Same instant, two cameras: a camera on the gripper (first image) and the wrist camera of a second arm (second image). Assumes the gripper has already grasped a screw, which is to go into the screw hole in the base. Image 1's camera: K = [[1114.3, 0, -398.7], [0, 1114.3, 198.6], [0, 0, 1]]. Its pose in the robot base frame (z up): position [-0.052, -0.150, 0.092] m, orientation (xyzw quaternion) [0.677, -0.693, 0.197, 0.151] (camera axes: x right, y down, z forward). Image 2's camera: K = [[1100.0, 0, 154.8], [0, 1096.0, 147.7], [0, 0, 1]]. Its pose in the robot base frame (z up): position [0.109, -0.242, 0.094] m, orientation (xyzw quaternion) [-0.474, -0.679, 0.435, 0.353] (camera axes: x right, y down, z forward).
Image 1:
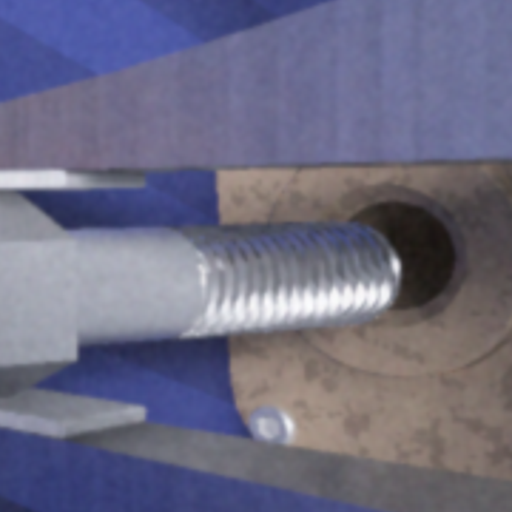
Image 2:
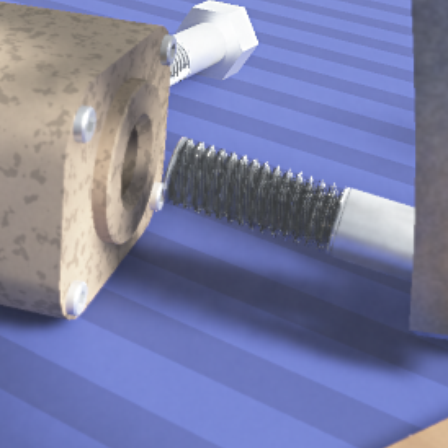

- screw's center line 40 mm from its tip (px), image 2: (405, 242)
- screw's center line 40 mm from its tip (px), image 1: (75, 287)

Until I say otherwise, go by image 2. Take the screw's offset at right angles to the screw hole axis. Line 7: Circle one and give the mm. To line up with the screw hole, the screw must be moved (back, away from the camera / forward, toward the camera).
Forward, toward the camera, 1.8 mm
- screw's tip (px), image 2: (173, 169)
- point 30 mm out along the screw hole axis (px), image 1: (225, 264)
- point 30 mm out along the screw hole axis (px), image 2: (313, 195)
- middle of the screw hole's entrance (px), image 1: (383, 256)
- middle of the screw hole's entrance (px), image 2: (137, 162)
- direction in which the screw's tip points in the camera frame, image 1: [0.93, -0.02, 0.36]
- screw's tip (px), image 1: (350, 272)
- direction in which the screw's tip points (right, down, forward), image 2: [-0.93, -0.29, 0.20]
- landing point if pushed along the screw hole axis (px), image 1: (378, 270)

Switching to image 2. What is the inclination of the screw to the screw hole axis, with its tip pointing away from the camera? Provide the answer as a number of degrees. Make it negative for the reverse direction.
-3

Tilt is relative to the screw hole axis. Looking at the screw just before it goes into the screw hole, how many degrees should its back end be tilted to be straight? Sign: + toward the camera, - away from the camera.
+3°

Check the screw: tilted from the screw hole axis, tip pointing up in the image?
yes

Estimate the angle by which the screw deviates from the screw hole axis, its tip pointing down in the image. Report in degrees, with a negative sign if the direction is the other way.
-7
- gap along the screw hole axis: 5.9 mm
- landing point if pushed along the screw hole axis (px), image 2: (139, 162)
